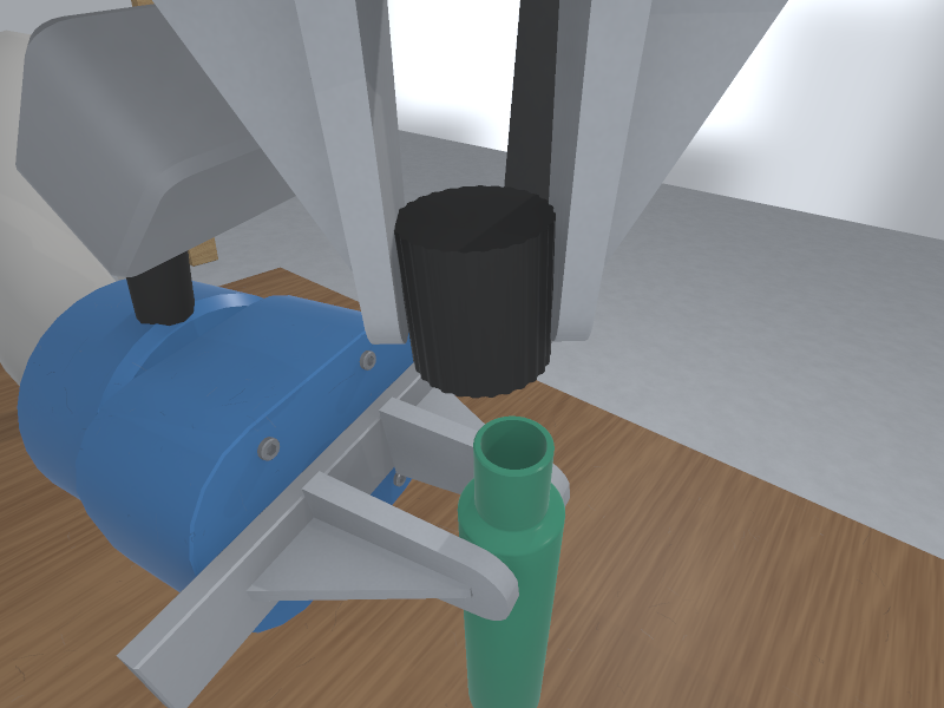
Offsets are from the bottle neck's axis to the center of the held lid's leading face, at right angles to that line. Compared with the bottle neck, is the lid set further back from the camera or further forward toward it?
Further forward
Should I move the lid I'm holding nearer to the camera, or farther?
I should move it farther.
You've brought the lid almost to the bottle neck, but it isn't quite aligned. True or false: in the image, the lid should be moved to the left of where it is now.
False
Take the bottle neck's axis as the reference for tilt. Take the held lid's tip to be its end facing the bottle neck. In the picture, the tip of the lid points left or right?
right
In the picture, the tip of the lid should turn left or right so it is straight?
left
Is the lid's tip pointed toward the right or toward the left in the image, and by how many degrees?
Toward the right, 2.3°
